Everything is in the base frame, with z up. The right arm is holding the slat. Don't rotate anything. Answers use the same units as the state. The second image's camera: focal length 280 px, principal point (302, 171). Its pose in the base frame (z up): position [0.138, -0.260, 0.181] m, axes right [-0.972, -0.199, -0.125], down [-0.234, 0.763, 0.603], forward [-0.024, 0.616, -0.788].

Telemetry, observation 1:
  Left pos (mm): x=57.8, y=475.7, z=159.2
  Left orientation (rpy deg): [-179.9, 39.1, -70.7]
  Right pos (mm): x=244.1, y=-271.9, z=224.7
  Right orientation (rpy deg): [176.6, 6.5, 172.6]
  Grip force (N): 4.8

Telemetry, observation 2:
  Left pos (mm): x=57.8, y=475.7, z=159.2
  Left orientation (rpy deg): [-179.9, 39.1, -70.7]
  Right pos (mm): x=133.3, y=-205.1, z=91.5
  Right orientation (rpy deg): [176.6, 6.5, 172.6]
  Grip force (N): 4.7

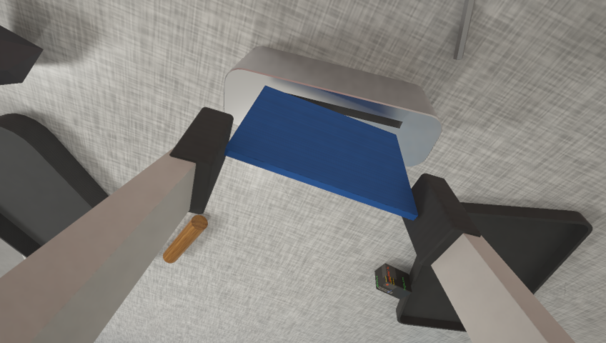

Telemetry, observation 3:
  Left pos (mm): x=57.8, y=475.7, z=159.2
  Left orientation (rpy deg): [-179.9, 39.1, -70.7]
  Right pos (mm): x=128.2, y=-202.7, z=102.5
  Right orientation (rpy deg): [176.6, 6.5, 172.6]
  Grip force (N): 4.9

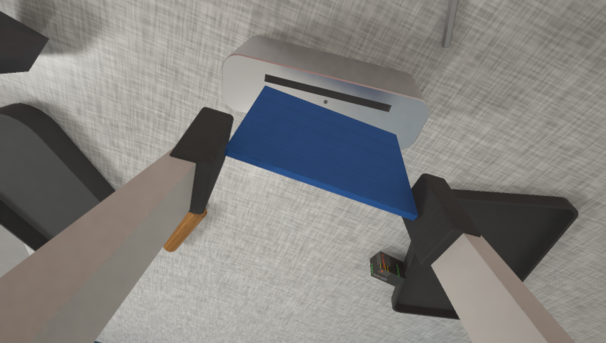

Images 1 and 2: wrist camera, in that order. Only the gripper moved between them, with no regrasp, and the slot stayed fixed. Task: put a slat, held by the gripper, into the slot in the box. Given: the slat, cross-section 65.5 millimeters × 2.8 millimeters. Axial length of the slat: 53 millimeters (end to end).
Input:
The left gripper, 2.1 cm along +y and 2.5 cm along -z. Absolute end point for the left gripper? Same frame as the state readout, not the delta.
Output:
x=57.8, y=496.7, z=134.2
